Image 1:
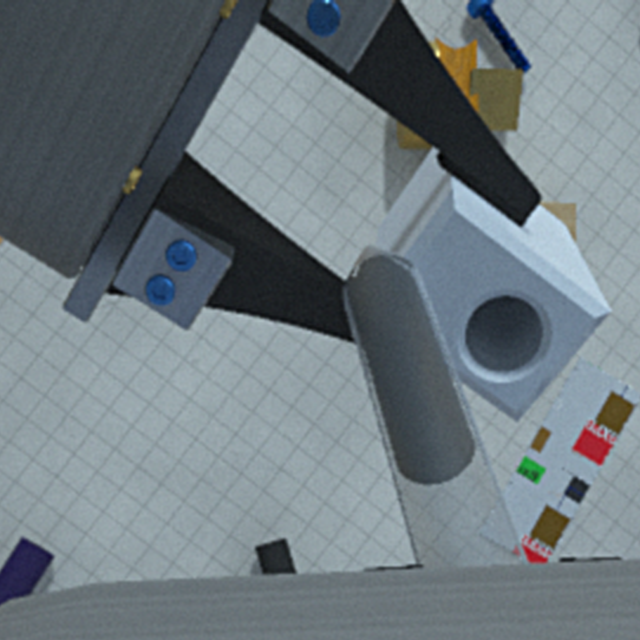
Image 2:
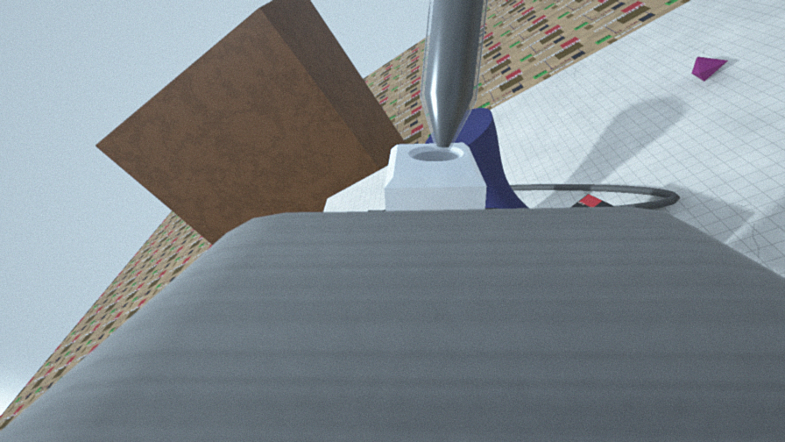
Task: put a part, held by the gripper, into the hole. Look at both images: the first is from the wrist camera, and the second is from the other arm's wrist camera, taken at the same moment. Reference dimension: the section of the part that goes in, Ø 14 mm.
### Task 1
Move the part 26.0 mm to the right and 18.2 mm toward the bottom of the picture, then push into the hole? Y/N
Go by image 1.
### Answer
No. Swing the part's back end 12° to the left and 17° toward the top of the picture, pivoting on its tip. Then make that move, and push it straight in.
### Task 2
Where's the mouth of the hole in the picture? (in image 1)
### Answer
x=504, y=337
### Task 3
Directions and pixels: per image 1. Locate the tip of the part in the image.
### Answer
x=370, y=253
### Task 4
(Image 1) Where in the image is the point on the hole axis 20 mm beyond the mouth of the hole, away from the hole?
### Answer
x=511, y=371
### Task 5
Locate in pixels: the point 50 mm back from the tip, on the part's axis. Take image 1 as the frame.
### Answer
x=427, y=427
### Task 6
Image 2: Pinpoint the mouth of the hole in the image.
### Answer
x=435, y=152
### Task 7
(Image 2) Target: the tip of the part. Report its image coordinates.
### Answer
x=442, y=150
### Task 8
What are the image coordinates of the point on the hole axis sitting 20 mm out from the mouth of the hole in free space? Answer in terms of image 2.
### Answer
x=435, y=91
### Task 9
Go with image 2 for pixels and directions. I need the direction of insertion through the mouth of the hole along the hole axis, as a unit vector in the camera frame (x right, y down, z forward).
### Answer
[0.04, 0.89, 0.45]
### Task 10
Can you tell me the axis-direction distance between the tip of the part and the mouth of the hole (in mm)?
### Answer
10.1 mm
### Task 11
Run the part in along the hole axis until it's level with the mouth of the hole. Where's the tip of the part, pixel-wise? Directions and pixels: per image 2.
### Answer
x=442, y=187
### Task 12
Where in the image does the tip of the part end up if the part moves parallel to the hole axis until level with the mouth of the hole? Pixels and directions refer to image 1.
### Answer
x=372, y=240
